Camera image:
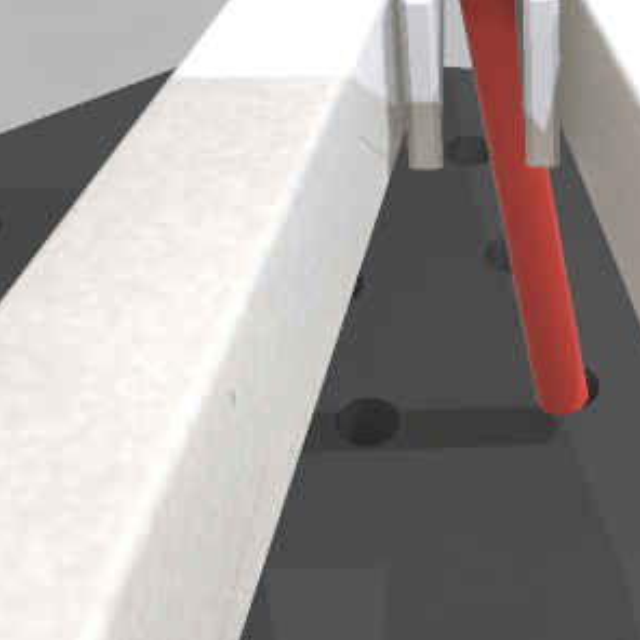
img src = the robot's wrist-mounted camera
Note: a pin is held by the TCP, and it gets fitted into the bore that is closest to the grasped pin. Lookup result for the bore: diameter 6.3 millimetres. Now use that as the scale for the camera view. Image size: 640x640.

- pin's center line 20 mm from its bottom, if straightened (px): [561, 229]
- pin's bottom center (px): [562, 396]
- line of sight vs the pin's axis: 48.0°
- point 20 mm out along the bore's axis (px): [566, 224]
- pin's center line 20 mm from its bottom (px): [529, 223]
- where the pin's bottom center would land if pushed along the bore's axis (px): [562, 423]
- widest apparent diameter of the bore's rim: 64 px
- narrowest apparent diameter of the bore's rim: 47 px
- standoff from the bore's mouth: 3.5 mm
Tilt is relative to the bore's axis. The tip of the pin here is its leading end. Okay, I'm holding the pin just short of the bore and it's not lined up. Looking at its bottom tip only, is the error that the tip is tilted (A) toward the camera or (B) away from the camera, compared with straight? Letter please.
A
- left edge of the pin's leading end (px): [536, 397]
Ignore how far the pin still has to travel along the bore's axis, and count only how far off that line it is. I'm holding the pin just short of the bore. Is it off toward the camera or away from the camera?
It's off toward the camera.
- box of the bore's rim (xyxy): [535, 362, 599, 409]
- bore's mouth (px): [567, 385]
